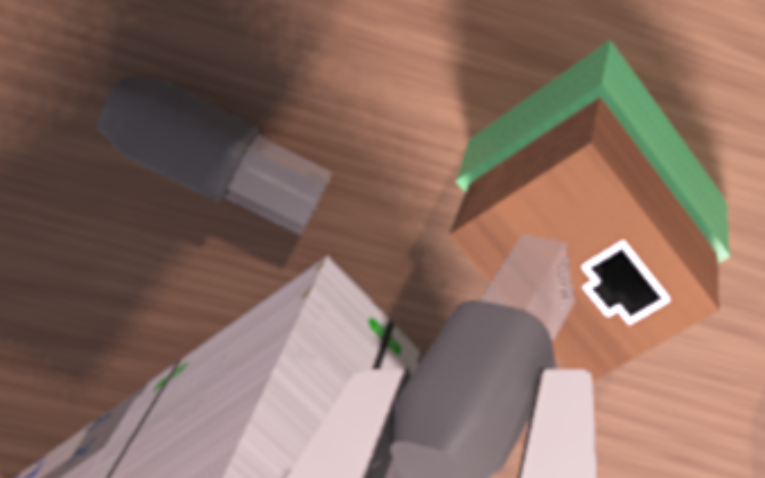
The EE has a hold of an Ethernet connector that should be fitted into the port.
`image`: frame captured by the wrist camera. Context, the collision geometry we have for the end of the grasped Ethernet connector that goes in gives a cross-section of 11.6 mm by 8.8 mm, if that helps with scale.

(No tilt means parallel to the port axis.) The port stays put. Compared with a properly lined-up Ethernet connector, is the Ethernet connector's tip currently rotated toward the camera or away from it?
The tip is rotated 16° toward the camera.

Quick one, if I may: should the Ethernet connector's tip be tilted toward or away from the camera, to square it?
Away

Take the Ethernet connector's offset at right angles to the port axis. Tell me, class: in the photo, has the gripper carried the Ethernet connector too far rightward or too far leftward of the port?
It has carried it too far leftward.

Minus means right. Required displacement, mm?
-12.1 mm

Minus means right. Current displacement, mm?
12.1 mm

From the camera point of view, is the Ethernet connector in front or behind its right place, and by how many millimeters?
In front, 13.5 mm

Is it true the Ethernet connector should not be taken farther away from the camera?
No

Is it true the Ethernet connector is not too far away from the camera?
Yes

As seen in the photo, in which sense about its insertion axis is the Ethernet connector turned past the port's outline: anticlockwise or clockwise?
clockwise

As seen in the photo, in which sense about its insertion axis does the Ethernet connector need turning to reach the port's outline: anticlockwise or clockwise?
anticlockwise

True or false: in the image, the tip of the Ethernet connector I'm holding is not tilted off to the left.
True
